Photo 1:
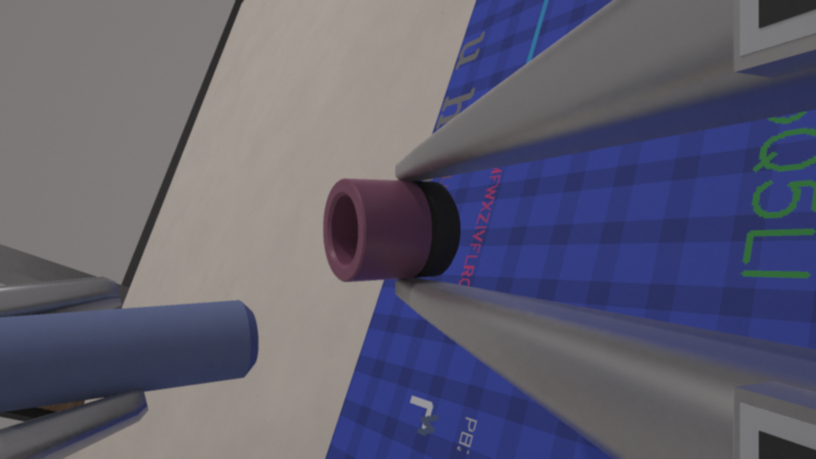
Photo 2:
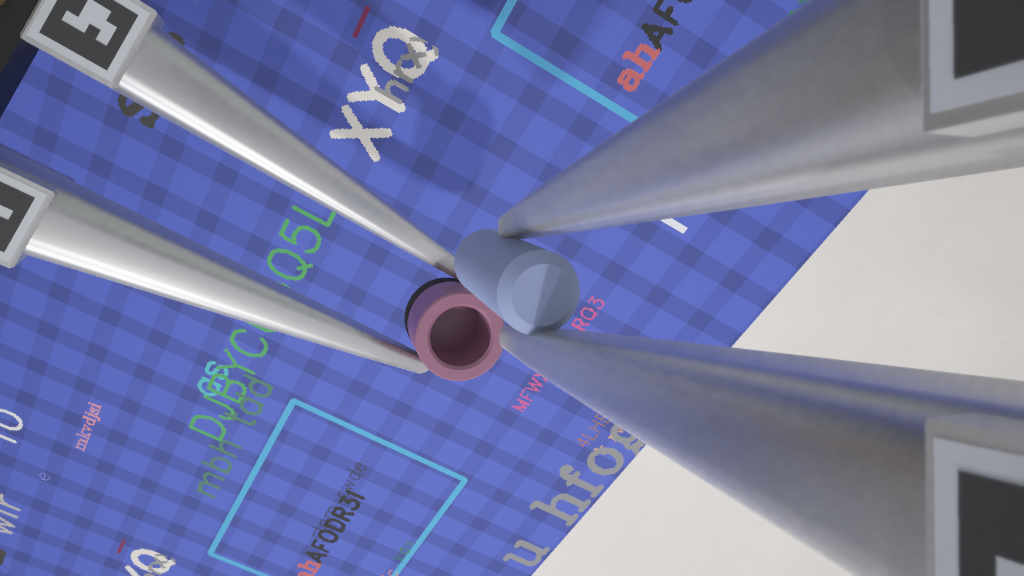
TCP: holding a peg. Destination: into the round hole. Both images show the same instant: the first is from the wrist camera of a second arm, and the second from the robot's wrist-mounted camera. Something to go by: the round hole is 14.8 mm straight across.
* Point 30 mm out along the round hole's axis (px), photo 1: (191, 232)
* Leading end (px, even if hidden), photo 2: (484, 260)
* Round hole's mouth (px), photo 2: (461, 337)
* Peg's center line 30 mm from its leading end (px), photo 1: (49, 358)
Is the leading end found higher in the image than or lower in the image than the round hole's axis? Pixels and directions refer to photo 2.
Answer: Higher
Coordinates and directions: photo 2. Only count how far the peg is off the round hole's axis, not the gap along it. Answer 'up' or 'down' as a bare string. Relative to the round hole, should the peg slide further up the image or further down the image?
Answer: down
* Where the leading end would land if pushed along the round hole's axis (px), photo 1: (364, 325)
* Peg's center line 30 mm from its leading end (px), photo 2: (525, 285)
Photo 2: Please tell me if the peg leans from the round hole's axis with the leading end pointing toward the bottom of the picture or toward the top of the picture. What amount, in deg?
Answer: 0°
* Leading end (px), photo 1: (251, 337)
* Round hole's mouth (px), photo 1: (341, 230)
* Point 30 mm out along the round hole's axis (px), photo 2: (490, 372)
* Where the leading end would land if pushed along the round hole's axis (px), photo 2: (463, 248)
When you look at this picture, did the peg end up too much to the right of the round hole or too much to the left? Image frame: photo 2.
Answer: right
